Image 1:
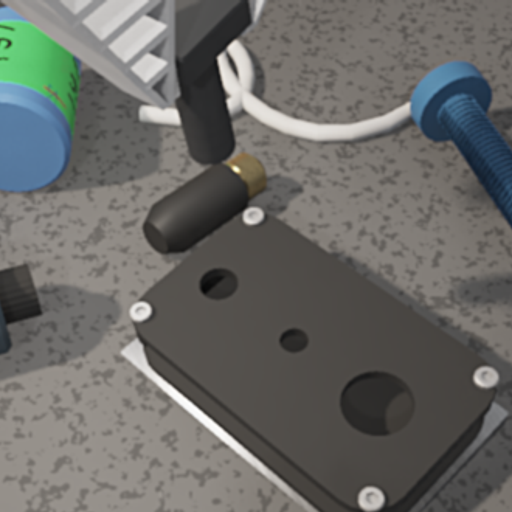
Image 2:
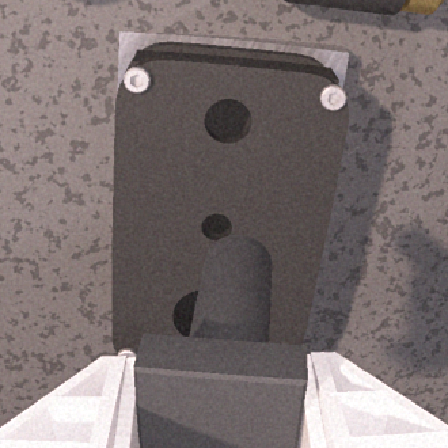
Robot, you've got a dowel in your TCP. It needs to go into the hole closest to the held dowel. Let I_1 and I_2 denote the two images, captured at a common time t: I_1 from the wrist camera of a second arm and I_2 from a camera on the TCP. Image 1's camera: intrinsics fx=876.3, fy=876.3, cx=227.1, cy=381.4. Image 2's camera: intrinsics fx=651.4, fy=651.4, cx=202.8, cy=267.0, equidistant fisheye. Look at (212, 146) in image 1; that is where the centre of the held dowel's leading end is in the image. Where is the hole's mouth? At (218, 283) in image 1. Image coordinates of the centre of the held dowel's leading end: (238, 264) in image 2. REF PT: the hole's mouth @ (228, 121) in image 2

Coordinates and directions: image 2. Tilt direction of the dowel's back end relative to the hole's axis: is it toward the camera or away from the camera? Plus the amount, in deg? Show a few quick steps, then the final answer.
If it were straight, the dowel would be seen about 33° from end-on
It's seen about 32° from end-on
Its back end leans 33 - 32 = 1° toward the camera, so its leading end points away from the camera
=> 1° toward

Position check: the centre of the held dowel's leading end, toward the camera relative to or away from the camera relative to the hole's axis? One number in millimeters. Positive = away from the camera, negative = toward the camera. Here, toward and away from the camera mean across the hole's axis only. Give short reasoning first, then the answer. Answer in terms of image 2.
Image 2: leading end at (238, 264), hole at (228, 121)
Image 1: leading end at (212, 146), hole at (218, 283)
Let g be the gap along the axis, d the offset away from image 2's camera, and s the offset to the right in image 2
s ≈ -0.2 mm
In image 2 it looks 25.9 mm out along the axis: 0.34 g + 0.94 d = 25.9
In image 1 it looks 34.5 mm out along the axis: 0.6 g - 0.53 d + 0.6 s = 34.5
Solving: g = 62.2 mm, d = 5.1 mm
=> 5.1

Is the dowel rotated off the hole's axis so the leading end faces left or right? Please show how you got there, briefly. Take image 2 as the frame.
Leading end at (238, 264)
30 mm back along its center line: (225, 372)
If it were straight, that would be at (246, 375)
The difference has a component of 20.6 px left
At about 6.88 px/mm, that's 20.6 / 6.88 = 3.0 mm
Its back end leans asin(3.0 / 30) = 6° that way, so its leading end points right
=> right
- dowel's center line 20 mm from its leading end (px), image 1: (197, 88)
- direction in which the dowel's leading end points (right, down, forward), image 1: [0.15, 0.44, 0.89]
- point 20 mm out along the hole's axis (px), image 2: (230, 150)
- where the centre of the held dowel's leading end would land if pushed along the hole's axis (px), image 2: (228, 138)
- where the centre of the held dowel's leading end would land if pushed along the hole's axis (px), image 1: (231, 290)
